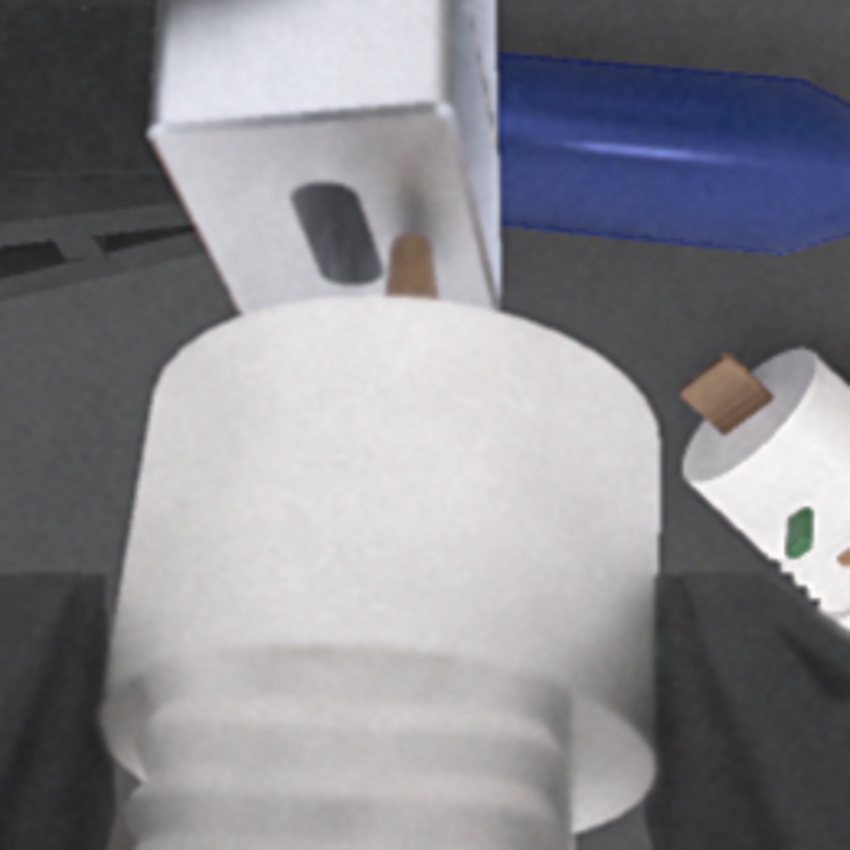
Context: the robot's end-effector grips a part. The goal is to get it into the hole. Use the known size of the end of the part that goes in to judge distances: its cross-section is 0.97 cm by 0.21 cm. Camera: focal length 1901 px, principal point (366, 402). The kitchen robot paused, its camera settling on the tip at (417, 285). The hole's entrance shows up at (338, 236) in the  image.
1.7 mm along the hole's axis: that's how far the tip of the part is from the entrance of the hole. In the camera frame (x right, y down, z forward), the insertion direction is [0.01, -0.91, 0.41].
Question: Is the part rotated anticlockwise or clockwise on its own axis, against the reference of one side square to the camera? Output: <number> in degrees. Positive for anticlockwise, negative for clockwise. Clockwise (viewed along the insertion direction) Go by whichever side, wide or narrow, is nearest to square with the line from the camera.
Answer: 8
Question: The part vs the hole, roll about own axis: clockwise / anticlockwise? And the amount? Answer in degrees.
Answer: Clockwise, 3°
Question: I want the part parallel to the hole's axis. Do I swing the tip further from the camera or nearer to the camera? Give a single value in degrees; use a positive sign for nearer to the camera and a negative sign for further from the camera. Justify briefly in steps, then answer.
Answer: If it were straight, the part would be seen about 62° from end-on
It's seen about 56° from end-on
Its tail end leans 62 - 56 = 6° nearer to the camera, so its tip points further from the camera
Answer: 6
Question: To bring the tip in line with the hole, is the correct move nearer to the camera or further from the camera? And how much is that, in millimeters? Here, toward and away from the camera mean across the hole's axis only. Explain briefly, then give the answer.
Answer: Tip at (417, 285), hole at (338, 236)
Gap along the axis ≈ 1.7 mm
Pushed straight in, it lands at (418, 257)
Its miss has a component of 20.4 px further from the camera
Scale that way ≈ 9.37 px/mm
Offset = 20.4 / 9.37 = 2.2 mm
Answer: Nearer, 2.2 mm
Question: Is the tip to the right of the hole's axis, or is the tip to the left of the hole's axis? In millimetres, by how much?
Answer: Right, 4.1 mm
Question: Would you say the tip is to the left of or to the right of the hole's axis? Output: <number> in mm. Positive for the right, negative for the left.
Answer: 4.1
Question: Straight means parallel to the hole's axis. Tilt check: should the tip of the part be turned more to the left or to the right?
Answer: left
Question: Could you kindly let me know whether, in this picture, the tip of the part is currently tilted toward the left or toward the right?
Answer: The tip is tilted toward the right.
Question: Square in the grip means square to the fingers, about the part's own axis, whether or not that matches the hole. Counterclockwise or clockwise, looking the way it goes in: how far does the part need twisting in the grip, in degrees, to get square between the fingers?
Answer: clockwise, 6 degrees
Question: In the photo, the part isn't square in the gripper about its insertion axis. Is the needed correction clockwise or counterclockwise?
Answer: Clockwise
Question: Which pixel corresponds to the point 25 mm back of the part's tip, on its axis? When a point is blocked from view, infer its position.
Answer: (376, 738)
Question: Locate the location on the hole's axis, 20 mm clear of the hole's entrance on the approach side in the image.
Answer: (331, 607)
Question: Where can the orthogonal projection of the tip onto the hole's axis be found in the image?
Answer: (338, 265)
